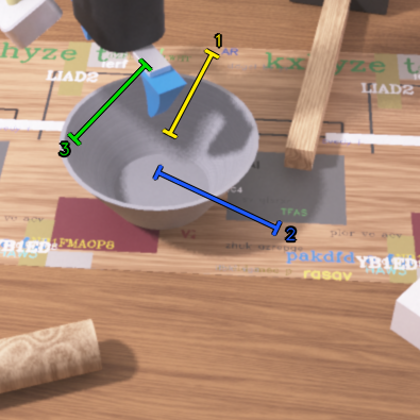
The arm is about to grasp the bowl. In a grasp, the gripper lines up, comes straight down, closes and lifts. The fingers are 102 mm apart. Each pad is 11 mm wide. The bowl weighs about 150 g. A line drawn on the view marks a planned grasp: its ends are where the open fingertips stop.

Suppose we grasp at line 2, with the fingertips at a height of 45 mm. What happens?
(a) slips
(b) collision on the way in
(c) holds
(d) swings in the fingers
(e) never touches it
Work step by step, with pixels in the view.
Open fingertips: [157, 172] and [276, 228]
Way in: clear.
The fingers overlap it by 13 mm from their tips.
Width at the pads: 13 mm
Once gripped, the pads press on it about 25° from head-on.
Weight: about 150 g
Center of mass: [160, 167], 69 mm horizontally from the middle of where it's gripped
That's more twist than the pads can resist.
Answer: d
